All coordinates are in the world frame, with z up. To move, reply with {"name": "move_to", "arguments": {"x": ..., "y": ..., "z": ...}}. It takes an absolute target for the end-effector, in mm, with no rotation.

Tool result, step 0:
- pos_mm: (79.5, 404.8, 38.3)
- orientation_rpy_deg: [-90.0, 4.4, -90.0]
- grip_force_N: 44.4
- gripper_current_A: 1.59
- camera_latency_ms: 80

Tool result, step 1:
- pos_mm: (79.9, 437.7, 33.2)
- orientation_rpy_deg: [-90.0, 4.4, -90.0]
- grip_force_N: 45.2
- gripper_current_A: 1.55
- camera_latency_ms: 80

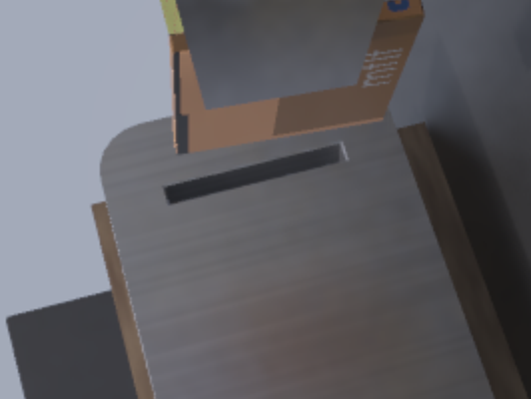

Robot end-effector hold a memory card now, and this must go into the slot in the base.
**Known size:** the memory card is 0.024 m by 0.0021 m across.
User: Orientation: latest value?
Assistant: [-90.0, 4.4, -90.0]

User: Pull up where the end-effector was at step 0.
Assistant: (79.5, 404.8, 38.3)

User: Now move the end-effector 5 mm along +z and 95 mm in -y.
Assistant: {"name": "move_to", "arguments": {"x": 79.9, "y": 342.7, "z": 38.2}}
